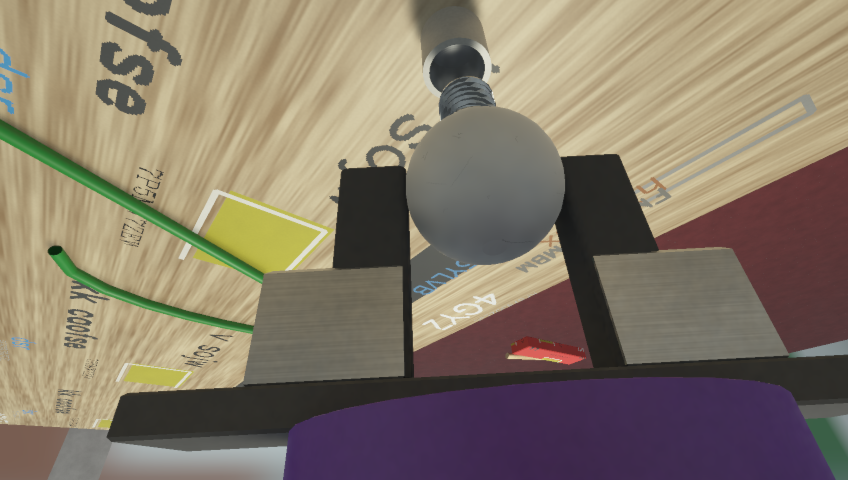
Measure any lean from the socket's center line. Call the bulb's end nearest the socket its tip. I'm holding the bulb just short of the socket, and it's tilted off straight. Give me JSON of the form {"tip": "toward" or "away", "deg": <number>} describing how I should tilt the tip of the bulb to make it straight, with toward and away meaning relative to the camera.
{"tip": "toward", "deg": 5}
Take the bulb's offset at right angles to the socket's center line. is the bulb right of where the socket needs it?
yes
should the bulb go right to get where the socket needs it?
no
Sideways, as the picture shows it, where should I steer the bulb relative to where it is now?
Further left
